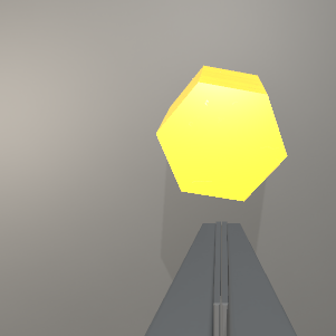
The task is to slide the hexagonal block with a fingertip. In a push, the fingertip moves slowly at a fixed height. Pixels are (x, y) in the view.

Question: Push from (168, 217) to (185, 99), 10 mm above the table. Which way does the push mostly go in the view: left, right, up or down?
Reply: up

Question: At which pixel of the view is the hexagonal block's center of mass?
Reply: (222, 128)

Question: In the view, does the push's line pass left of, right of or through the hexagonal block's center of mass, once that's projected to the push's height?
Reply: Left of it

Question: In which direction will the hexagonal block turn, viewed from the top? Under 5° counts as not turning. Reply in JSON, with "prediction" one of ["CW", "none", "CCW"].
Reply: {"prediction": "CW"}
